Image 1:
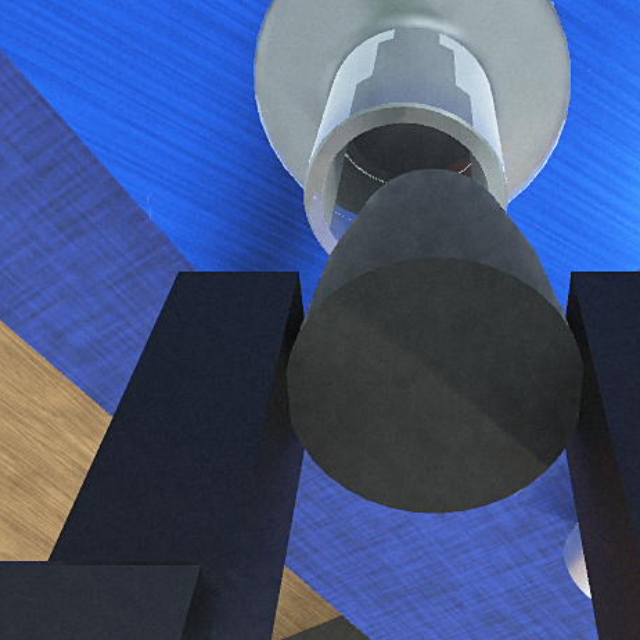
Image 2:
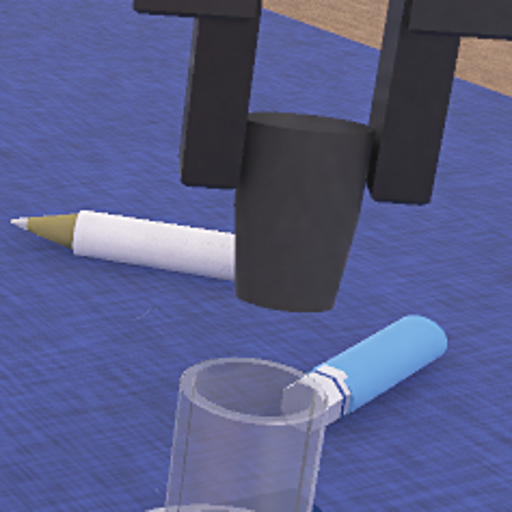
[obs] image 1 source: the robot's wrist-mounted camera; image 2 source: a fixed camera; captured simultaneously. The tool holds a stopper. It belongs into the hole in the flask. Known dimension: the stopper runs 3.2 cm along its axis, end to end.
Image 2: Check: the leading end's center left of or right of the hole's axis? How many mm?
3.0 mm right
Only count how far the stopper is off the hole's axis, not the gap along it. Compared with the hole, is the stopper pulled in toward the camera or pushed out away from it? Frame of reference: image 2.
Pushed out
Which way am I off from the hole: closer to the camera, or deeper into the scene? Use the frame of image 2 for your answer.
Deeper into the scene.
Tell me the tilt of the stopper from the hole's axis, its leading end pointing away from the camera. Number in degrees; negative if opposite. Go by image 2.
-8
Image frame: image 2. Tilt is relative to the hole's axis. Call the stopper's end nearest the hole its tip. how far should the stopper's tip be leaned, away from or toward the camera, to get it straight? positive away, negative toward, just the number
+8°
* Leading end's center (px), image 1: (432, 245)
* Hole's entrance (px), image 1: (405, 203)
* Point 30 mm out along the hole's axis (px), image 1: (397, 339)
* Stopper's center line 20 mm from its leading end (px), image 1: (433, 326)
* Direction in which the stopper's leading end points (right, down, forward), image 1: [-0.01, -0.46, 0.89]
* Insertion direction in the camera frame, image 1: [0.00, -0.59, 0.81]
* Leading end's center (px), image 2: (284, 299)
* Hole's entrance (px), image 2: (254, 388)
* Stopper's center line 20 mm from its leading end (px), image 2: (298, 189)
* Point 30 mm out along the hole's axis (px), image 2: (275, 233)
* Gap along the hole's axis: 16.5 mm
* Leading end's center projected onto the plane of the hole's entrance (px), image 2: (272, 382)
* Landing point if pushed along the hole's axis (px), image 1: (432, 181)
